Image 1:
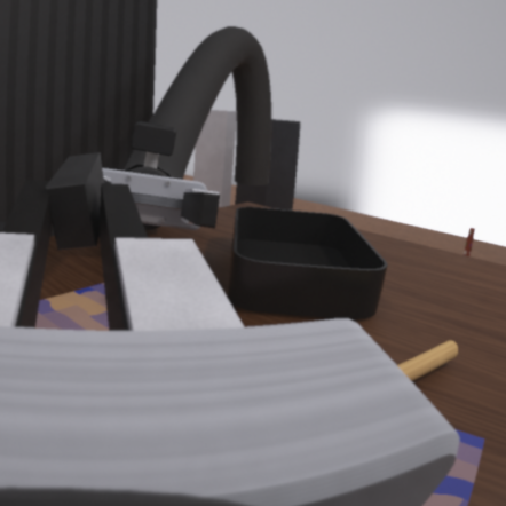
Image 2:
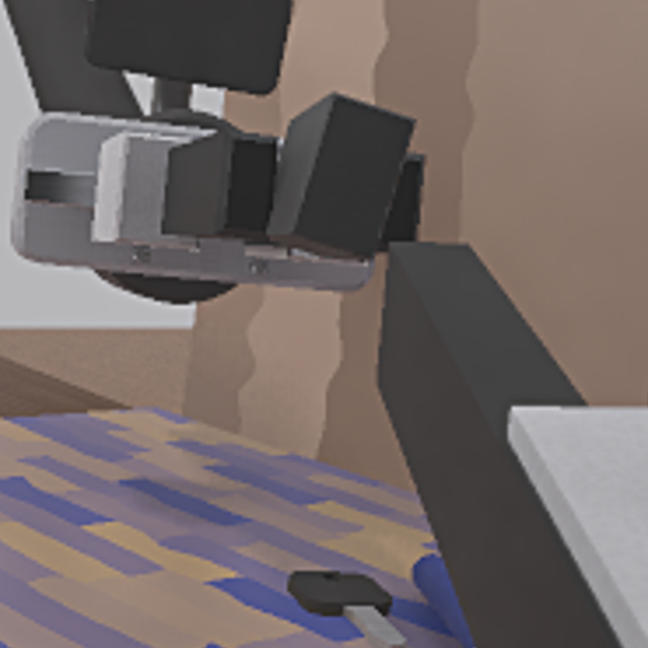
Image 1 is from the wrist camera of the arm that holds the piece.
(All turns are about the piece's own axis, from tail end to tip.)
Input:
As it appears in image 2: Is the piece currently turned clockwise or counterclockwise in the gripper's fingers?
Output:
clockwise
